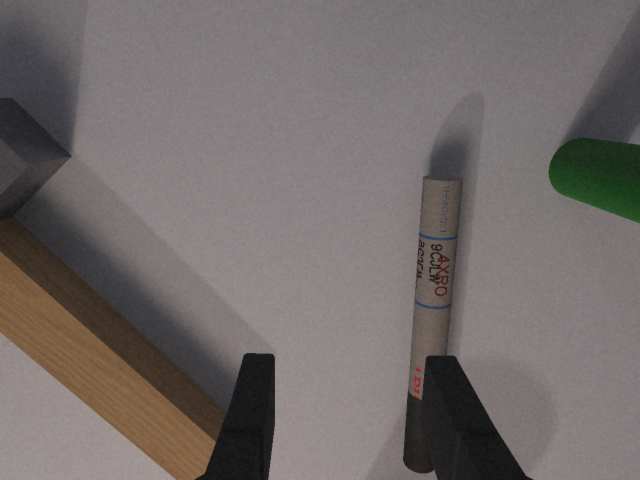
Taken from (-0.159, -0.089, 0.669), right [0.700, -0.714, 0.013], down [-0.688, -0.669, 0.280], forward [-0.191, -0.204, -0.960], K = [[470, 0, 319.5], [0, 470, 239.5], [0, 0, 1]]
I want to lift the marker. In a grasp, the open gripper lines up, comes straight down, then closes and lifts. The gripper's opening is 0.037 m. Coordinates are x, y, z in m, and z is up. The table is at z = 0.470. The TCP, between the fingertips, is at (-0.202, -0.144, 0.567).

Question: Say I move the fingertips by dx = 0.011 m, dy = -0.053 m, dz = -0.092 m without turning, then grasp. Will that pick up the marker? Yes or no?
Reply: Yes

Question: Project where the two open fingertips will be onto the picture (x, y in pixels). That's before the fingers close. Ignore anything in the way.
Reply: (392, 326) and (472, 327)

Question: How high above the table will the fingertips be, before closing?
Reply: 0.004 m
